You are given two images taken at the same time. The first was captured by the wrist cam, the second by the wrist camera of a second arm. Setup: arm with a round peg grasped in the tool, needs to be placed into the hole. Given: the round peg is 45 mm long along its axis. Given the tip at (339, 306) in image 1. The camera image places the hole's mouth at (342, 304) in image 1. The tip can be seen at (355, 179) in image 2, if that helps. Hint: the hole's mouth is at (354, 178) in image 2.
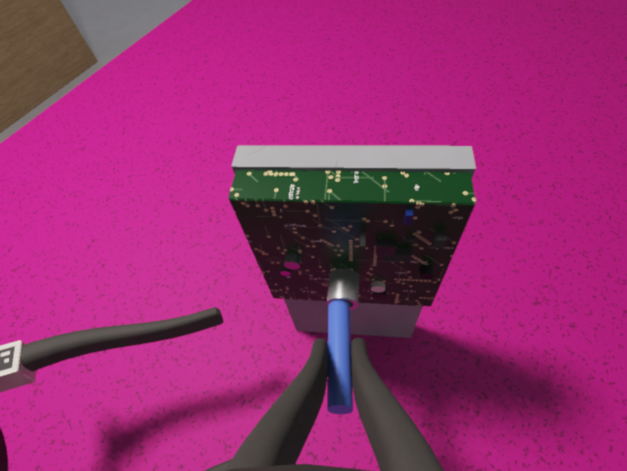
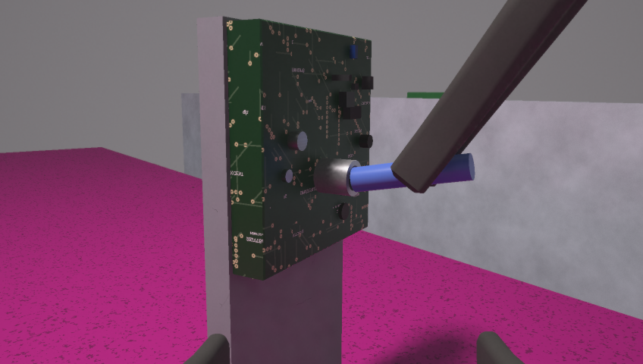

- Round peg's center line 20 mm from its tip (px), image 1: (339, 347)
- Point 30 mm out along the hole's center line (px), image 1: (338, 372)
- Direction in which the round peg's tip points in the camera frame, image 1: [0.03, -0.72, 0.69]
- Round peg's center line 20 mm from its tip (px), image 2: (404, 174)
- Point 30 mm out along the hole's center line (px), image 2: (428, 185)
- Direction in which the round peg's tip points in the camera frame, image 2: [-0.89, 0.10, 0.45]
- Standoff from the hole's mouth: 1.1 mm
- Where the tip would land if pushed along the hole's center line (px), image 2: (352, 179)
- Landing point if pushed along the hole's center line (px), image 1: (339, 304)
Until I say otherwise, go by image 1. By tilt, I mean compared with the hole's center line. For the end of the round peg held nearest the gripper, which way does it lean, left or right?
right
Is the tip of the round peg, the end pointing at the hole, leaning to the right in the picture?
No
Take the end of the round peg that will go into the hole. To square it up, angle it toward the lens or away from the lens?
Toward the lens
